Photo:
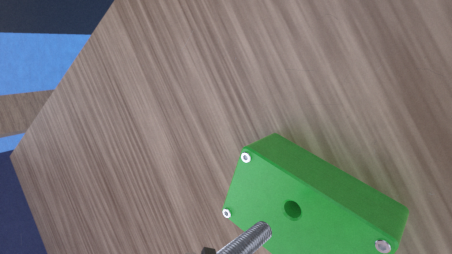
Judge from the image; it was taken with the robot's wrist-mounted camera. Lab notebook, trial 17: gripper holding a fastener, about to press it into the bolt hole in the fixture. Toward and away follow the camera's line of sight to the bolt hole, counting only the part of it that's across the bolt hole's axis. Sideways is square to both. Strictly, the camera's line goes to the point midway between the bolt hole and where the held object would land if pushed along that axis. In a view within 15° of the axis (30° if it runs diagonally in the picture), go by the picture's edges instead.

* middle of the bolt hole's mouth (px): (291, 210)
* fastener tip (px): (264, 229)
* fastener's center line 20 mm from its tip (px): (240, 248)
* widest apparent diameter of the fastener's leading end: 20 px
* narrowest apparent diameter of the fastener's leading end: 14 px
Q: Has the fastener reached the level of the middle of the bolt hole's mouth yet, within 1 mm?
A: no
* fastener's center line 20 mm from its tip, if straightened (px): (241, 251)
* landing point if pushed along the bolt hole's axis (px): (284, 210)
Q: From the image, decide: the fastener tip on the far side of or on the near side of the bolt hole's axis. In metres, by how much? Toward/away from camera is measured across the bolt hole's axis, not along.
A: far side, 0.0040 m
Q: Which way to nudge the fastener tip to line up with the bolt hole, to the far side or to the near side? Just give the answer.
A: near side
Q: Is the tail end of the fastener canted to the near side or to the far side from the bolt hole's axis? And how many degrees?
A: near side, 3°
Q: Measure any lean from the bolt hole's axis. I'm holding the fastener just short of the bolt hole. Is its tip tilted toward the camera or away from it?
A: Away from the camera.
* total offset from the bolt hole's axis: 0.0046 m
